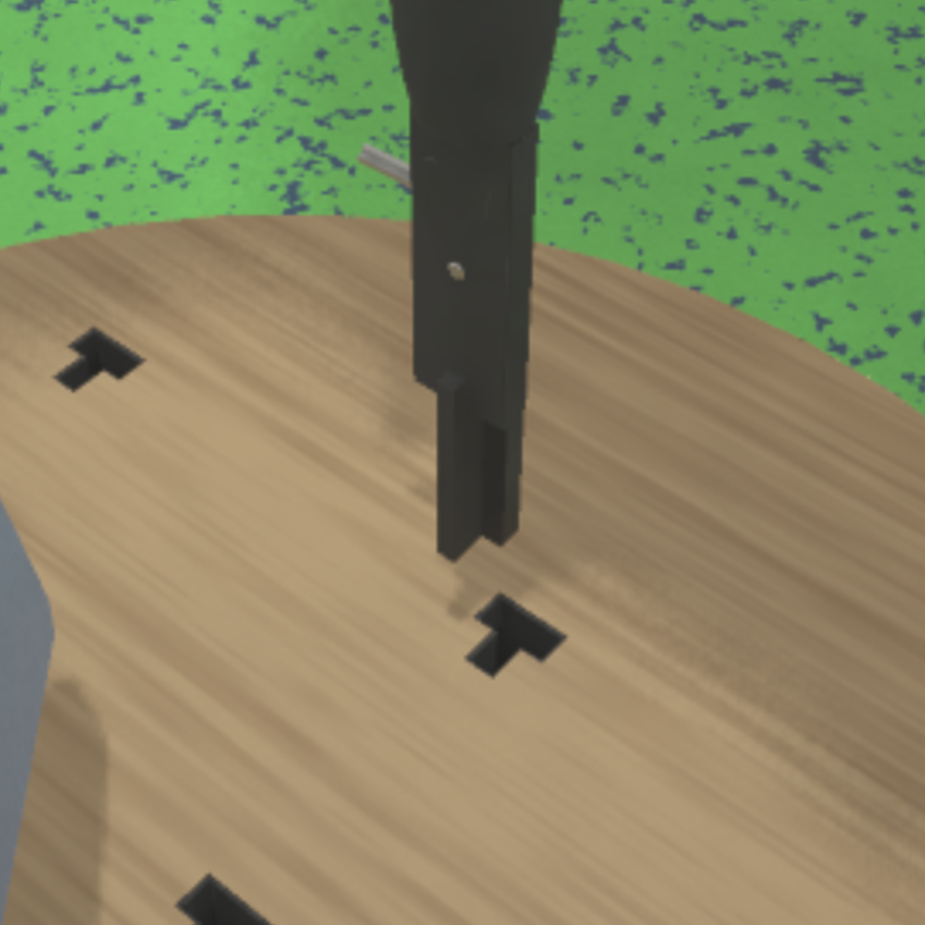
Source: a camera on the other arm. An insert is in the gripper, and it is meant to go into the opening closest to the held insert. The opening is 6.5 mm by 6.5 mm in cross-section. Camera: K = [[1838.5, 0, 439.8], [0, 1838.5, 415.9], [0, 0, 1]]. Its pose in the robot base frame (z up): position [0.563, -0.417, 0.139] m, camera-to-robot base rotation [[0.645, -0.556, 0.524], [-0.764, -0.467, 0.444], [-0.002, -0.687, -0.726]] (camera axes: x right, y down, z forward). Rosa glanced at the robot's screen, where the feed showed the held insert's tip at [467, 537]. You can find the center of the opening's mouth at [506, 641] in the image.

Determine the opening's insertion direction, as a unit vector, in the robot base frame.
[0.00, 0.00, -1.00]

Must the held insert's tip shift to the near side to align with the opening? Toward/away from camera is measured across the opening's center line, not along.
yes

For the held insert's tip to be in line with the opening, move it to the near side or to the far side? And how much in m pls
near side, 0.003 m

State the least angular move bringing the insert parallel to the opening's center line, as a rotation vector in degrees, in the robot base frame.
[0, 0, 0]

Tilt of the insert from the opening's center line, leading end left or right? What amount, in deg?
0°
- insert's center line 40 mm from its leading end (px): [473, 125]
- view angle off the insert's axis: 40°
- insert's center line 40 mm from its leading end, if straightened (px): [473, 125]
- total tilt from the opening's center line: 0°
